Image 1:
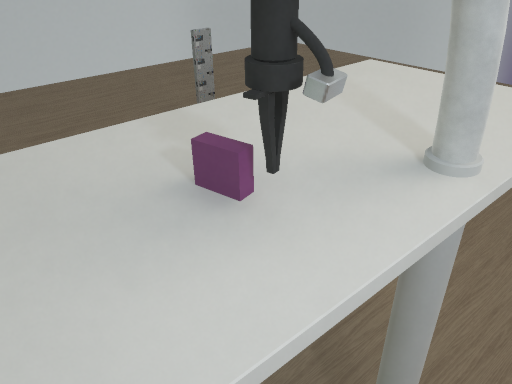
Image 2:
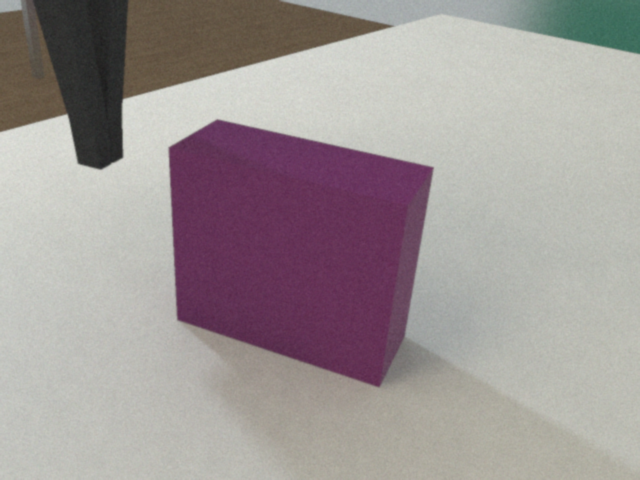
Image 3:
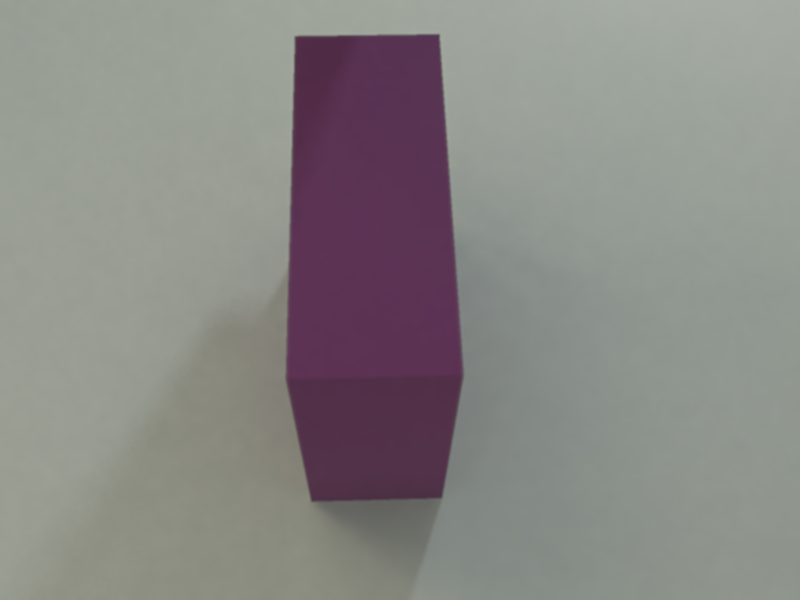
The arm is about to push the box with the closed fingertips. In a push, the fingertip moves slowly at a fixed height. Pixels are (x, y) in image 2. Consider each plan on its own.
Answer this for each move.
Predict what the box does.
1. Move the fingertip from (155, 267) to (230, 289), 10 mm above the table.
It slides along with almost no turn.
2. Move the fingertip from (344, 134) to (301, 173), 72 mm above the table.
It starts to tip over.
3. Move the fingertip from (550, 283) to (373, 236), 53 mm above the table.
It slides along with almost no turn.
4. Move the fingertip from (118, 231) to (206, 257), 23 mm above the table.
It slides along with almost no turn.
